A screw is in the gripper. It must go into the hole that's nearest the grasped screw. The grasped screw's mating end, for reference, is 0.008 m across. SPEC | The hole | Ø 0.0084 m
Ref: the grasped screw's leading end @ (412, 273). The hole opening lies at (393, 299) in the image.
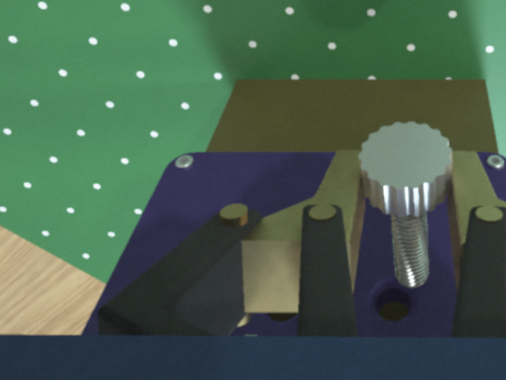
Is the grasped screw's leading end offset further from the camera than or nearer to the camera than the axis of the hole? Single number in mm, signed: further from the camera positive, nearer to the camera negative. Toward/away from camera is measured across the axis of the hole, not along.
3.8
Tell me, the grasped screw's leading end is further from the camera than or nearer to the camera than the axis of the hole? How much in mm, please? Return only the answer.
further, 3.8 mm
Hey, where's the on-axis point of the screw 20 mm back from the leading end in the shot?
(408, 214)
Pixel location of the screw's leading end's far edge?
(411, 259)
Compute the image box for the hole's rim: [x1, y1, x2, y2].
[375, 283, 411, 316]
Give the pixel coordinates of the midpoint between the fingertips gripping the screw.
(406, 178)
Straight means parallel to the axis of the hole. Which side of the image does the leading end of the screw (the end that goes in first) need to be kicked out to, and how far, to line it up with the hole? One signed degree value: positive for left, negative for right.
2°
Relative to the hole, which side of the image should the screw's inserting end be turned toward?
Left
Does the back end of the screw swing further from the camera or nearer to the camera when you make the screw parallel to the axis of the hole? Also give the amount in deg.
further, 1°
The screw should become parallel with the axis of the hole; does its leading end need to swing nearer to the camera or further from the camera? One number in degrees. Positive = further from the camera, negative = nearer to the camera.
-1
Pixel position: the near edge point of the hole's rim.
(393, 316)
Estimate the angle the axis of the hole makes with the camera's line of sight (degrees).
35°
